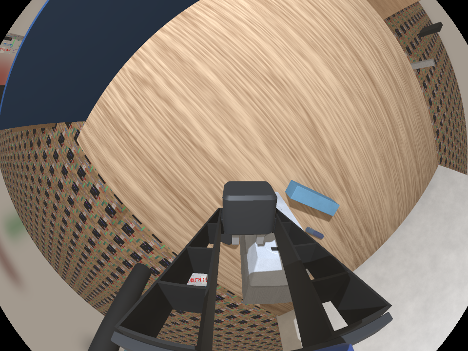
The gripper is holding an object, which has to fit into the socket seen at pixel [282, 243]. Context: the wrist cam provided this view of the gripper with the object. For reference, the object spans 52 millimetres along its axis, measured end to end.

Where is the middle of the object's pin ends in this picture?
(246, 237)
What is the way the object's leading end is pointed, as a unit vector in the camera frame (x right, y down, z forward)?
[0.00, 0.95, 0.31]
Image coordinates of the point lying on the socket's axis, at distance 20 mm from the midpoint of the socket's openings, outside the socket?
(287, 227)
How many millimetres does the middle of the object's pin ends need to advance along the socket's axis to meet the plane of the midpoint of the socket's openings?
9 mm
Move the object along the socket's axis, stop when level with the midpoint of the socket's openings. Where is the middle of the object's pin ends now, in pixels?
(245, 243)
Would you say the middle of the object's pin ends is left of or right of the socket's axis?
Left
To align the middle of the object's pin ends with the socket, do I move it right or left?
Right
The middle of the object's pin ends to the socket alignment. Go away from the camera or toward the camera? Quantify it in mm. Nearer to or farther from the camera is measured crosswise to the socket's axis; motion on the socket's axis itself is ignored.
16 mm away
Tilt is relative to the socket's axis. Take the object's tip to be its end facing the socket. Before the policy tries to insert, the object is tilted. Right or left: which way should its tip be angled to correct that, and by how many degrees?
Left, 5.3 degrees
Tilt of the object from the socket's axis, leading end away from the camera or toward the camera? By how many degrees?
4.5° away
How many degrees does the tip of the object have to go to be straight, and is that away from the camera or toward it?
4.5°, toward the camera
